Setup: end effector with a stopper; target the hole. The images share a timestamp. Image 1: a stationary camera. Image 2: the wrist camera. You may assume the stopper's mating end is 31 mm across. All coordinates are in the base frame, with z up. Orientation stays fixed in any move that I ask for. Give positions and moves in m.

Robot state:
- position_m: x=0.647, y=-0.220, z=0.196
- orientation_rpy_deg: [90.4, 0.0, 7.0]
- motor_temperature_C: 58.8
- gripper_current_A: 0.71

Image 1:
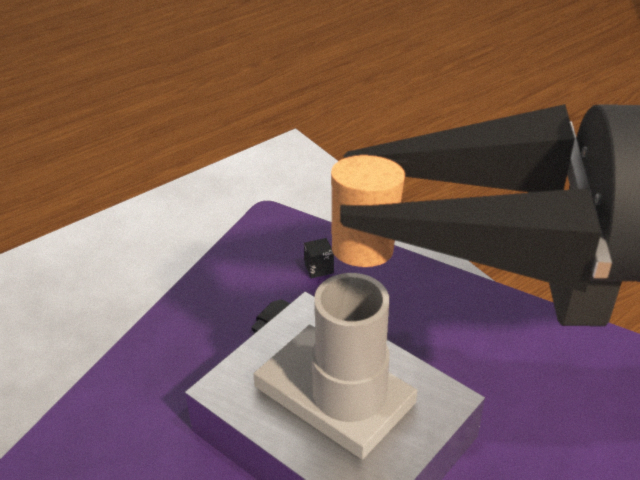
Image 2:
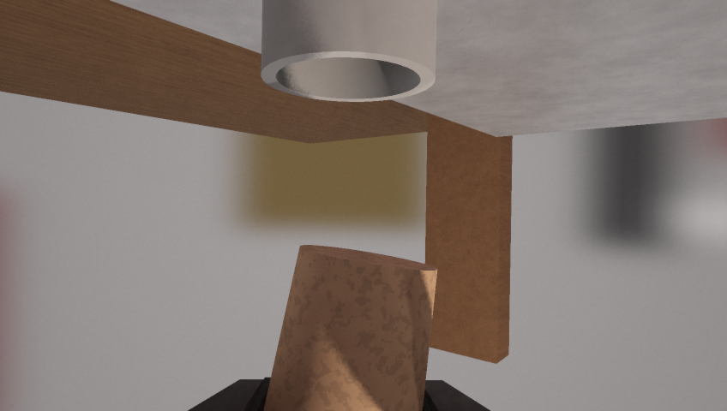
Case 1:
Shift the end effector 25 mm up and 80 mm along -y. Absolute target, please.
x=0.647, y=-0.300, z=0.221
